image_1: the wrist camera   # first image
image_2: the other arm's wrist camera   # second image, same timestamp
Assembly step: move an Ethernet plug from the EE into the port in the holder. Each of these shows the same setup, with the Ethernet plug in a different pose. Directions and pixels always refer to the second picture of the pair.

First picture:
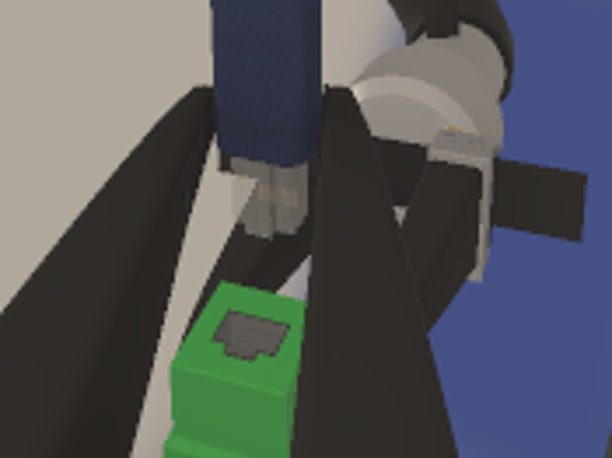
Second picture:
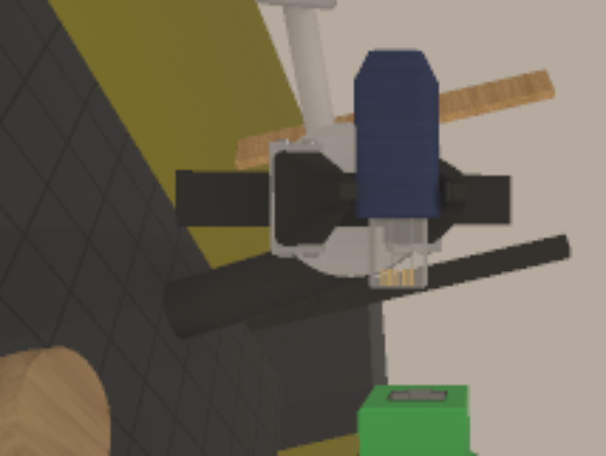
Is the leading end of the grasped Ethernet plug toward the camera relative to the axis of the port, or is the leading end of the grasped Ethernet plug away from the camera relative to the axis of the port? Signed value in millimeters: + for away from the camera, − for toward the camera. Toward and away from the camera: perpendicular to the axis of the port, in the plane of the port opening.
-1.3
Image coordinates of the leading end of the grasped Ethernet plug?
(399, 286)
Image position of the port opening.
(417, 395)
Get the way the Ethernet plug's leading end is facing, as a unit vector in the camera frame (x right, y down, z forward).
[0.00, 1.00, 0.06]

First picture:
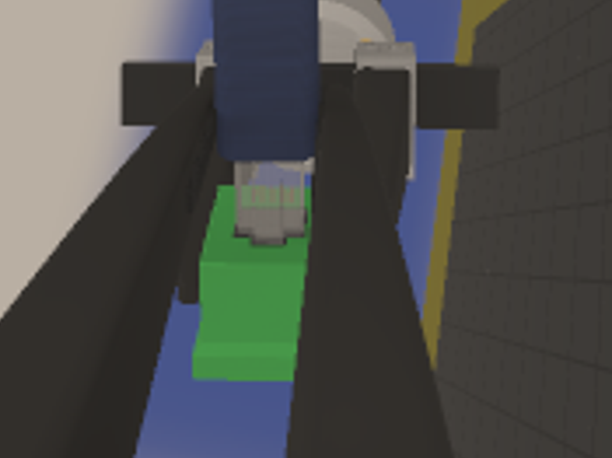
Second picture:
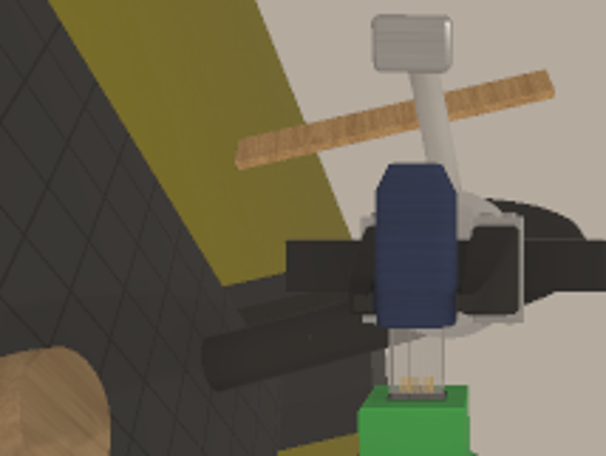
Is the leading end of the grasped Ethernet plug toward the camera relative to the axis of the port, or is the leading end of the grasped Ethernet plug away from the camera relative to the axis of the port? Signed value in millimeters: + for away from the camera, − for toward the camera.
0.0
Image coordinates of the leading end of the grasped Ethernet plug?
(417, 390)
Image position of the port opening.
(417, 395)
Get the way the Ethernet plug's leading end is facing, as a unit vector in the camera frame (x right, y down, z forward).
[0.00, 1.00, 0.06]

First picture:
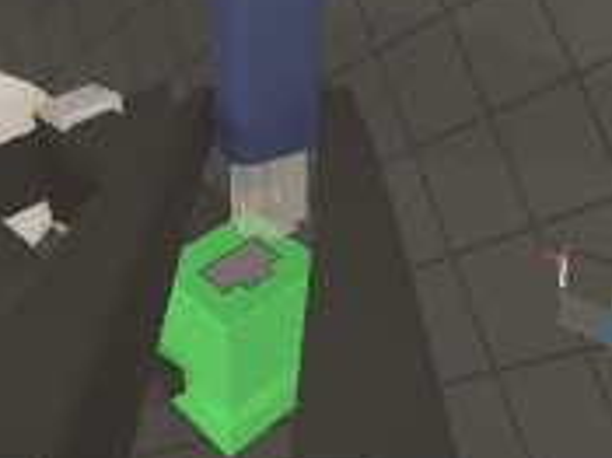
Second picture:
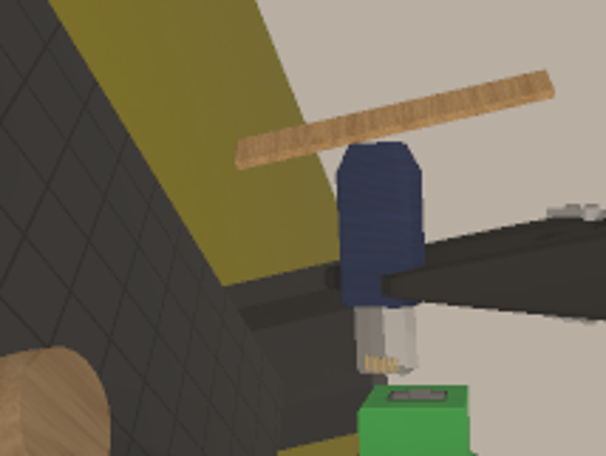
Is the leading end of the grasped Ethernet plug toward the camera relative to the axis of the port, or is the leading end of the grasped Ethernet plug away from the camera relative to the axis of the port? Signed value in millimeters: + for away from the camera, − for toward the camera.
0.9
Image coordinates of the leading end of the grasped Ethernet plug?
(387, 370)
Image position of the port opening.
(417, 395)
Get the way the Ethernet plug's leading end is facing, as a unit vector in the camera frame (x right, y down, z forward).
[0.03, 1.00, 0.08]
